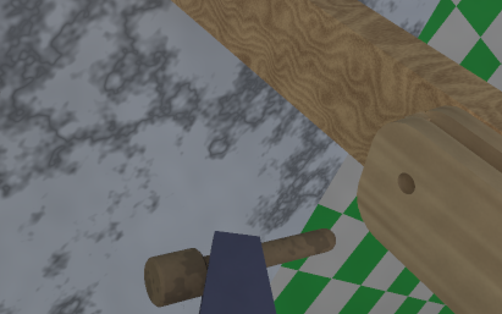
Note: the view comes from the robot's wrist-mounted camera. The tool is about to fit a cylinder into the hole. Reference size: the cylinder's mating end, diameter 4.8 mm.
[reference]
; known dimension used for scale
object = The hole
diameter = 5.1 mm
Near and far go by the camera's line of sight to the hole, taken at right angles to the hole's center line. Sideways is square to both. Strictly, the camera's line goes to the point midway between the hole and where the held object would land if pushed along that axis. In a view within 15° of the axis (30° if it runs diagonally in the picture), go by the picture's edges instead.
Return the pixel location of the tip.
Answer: (333, 237)
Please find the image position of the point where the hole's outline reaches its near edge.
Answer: (413, 180)
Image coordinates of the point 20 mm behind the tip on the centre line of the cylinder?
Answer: (252, 258)
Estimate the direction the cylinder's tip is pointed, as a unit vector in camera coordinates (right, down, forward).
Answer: [0.86, -0.07, 0.51]
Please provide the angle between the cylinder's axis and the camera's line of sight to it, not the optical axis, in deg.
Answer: 54
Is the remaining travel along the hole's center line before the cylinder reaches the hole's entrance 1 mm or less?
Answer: No
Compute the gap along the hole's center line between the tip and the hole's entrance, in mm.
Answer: 23.6
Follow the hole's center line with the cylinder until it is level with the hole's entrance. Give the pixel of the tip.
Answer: (407, 205)
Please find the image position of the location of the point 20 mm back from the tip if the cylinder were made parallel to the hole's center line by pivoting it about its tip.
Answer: (258, 271)
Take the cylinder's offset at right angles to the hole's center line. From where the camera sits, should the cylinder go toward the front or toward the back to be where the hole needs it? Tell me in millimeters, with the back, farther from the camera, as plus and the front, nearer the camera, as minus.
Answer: -2.5 mm
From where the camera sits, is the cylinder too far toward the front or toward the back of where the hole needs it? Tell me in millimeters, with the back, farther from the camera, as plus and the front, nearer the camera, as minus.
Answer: +2.5 mm
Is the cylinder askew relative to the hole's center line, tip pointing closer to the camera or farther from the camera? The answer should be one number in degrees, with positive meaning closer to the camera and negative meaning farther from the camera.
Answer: +2
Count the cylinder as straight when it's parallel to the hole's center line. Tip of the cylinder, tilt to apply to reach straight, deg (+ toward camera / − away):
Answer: -2°
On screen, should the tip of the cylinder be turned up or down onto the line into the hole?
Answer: up
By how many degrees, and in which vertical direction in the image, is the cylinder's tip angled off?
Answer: 8° down
